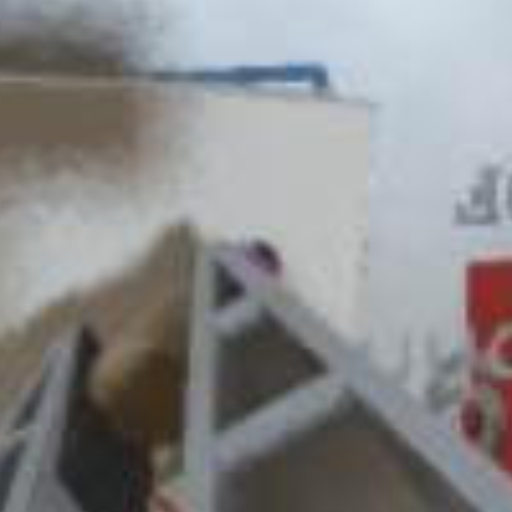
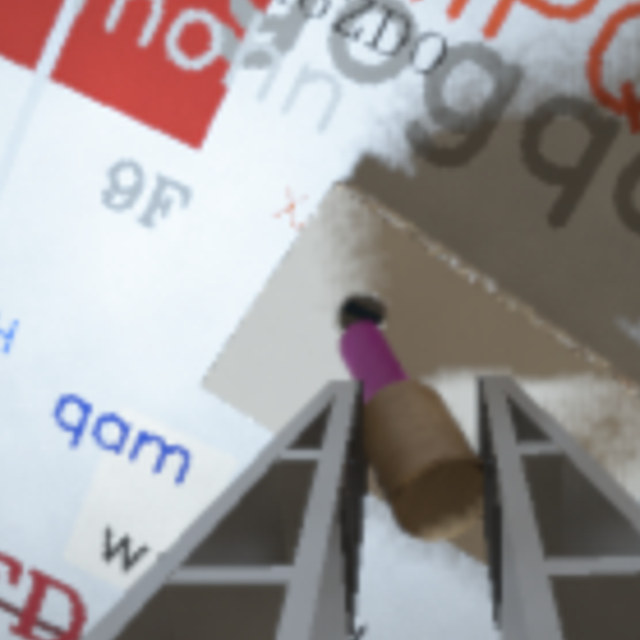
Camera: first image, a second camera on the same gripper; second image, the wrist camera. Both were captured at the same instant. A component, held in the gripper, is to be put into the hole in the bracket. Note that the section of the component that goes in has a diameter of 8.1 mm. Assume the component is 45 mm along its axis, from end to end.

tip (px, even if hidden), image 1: x=249, y=271
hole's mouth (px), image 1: x=252, y=267
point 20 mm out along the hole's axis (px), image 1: x=262, y=316
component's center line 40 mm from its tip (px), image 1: x=157, y=379
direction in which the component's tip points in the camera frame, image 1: [0.32, -0.36, 0.88]
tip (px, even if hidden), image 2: x=359, y=340
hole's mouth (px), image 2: x=361, y=319
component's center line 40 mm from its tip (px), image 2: x=431, y=478
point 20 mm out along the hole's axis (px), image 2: x=354, y=358
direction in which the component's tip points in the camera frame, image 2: [-0.32, -0.52, 0.79]
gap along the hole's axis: 6.0 mm
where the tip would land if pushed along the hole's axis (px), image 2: x=361, y=329
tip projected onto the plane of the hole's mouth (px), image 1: x=247, y=257

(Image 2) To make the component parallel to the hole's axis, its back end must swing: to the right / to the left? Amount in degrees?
left, 19°

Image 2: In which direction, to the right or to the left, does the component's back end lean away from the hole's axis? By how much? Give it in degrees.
right, 19°

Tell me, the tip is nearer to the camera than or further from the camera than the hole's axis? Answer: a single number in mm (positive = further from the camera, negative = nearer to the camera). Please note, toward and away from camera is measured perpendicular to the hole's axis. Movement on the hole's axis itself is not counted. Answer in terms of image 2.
1.8

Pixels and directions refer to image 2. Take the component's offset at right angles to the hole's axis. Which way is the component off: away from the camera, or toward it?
away

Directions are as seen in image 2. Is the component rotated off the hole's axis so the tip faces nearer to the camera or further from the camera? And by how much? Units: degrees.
nearer, 7°

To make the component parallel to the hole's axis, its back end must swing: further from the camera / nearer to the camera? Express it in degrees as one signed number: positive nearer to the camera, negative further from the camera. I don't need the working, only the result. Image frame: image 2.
7

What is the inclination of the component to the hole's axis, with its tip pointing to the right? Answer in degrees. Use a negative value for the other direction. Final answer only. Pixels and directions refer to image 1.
20

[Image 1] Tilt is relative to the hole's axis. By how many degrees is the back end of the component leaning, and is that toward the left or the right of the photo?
20°, toward the left.
